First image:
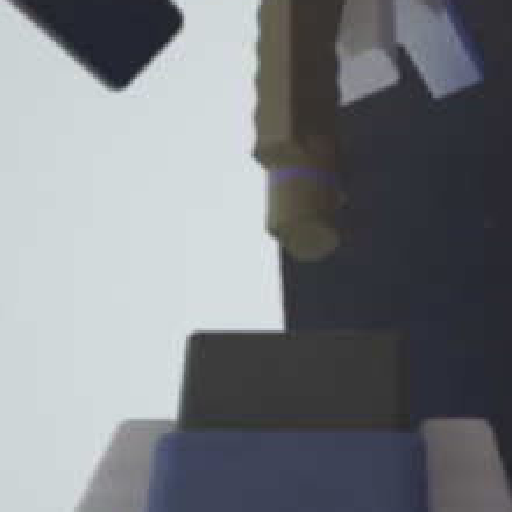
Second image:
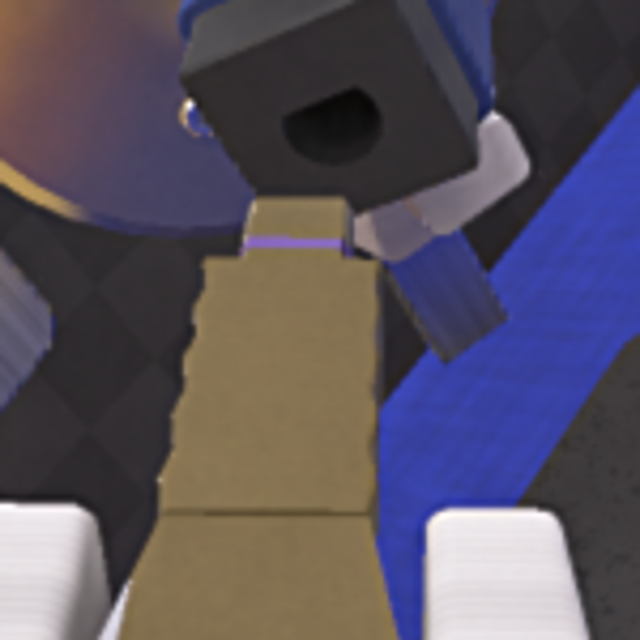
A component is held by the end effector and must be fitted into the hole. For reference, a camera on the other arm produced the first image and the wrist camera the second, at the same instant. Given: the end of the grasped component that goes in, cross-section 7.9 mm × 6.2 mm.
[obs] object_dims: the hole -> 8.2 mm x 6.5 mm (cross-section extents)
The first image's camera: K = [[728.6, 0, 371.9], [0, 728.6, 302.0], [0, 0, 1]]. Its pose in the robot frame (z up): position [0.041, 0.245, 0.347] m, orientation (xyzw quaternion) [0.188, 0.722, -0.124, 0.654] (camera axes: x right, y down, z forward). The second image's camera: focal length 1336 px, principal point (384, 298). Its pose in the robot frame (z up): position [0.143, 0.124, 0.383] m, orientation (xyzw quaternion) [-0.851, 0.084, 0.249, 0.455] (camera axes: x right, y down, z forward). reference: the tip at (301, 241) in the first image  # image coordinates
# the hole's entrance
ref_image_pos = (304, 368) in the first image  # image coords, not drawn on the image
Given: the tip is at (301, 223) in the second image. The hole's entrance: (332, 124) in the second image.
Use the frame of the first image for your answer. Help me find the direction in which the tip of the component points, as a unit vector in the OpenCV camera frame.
[0.05, 0.88, -0.48]

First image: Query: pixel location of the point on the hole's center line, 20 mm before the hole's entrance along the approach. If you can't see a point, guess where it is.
(311, 193)

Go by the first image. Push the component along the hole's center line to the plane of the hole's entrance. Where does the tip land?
(295, 362)

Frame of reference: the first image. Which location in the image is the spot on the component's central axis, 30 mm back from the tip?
(300, 34)

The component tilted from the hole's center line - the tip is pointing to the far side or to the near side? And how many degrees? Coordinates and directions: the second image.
far side, 4 degrees

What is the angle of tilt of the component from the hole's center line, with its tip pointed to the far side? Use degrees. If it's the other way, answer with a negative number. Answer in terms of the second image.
4

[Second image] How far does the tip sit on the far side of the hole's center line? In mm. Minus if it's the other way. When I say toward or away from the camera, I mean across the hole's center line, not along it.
0.2

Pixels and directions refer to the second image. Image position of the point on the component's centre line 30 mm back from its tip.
(268, 522)

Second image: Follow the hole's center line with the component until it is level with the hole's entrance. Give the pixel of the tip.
(313, 123)

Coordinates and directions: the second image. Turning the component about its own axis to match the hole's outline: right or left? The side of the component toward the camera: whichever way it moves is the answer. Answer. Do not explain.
left

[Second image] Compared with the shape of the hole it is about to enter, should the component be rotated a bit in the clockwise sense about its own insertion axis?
No

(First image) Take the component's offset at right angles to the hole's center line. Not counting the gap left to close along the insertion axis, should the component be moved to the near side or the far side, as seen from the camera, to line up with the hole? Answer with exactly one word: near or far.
far

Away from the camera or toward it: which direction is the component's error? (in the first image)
Toward the camera.
